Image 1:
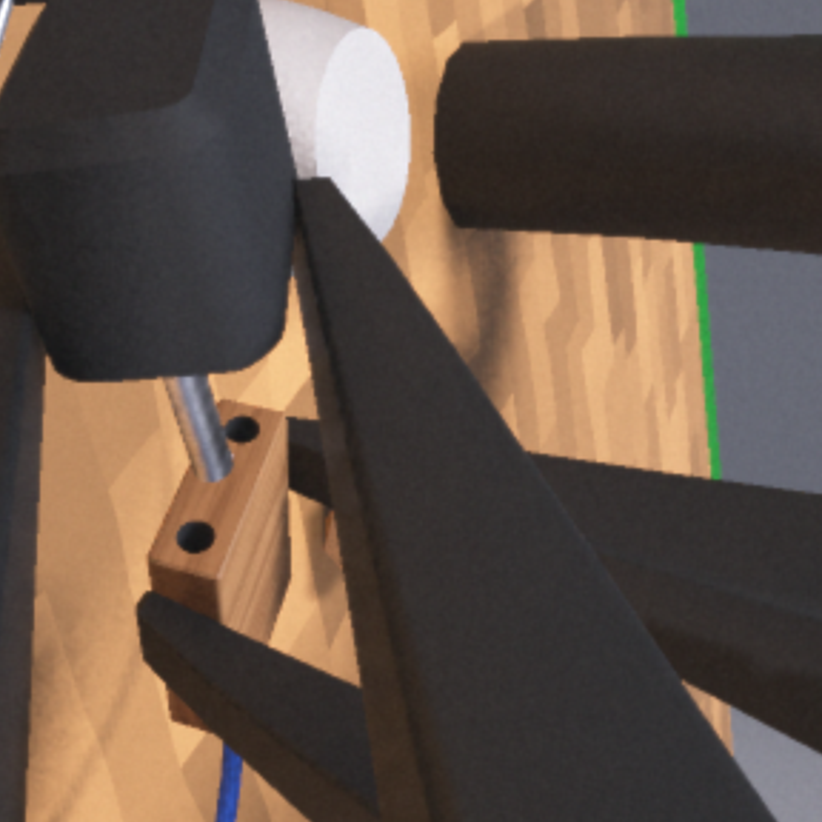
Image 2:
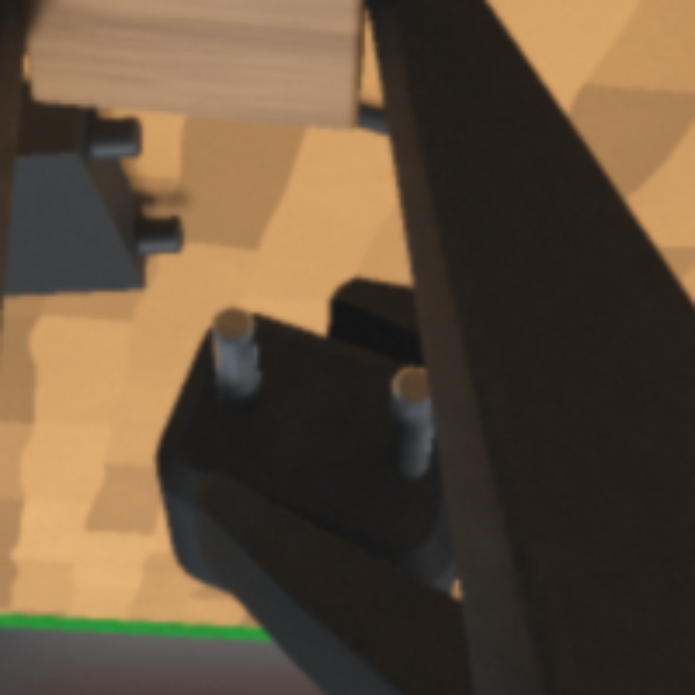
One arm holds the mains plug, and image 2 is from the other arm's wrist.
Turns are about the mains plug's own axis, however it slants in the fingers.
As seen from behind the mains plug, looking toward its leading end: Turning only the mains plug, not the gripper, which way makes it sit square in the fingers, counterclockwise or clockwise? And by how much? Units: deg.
counterclockwise, 10°
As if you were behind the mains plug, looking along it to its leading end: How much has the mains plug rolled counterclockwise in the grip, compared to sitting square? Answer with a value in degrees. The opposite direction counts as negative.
-10
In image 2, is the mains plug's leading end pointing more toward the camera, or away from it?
toward
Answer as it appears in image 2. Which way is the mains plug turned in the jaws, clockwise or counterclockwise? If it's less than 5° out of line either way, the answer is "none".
counterclockwise
